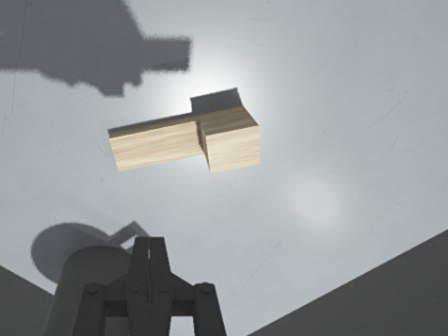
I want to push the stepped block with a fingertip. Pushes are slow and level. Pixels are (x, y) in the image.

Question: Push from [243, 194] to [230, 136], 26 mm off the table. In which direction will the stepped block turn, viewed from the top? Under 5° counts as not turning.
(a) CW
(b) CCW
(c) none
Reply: b
